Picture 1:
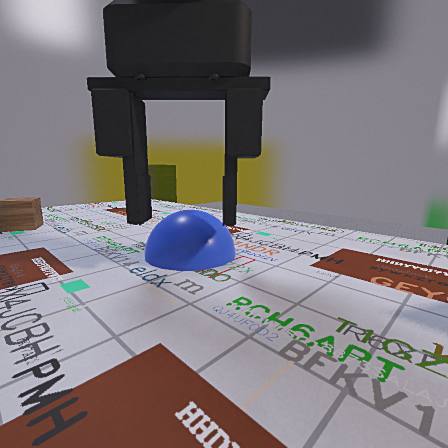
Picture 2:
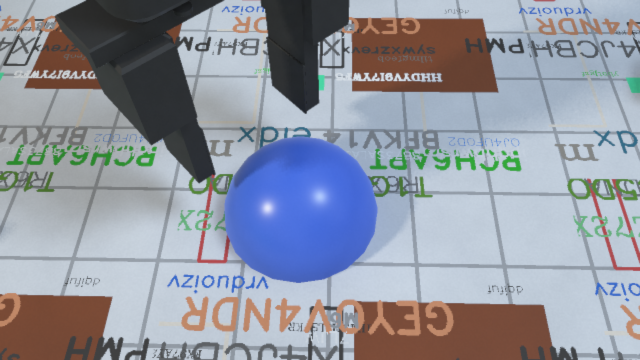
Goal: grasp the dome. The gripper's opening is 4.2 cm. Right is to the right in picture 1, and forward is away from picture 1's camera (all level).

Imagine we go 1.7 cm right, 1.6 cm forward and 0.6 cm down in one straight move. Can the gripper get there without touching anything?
No.
